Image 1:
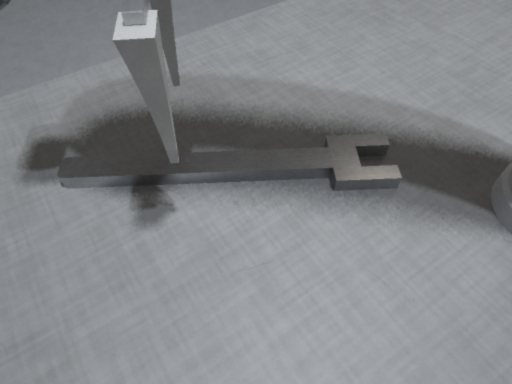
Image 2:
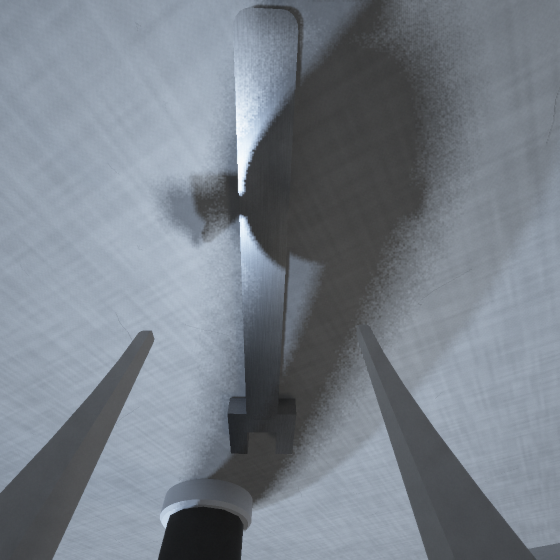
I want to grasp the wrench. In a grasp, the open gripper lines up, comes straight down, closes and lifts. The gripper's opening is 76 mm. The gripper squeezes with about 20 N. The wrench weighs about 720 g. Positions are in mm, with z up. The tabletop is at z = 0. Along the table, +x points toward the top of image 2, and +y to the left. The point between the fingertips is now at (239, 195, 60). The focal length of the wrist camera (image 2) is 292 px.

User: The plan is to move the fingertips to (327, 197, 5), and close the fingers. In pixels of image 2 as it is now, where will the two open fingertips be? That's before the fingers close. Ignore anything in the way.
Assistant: (150, 62) and (348, 57)

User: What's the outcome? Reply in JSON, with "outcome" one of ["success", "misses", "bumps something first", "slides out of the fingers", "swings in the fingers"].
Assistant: {"outcome": "swings in the fingers"}
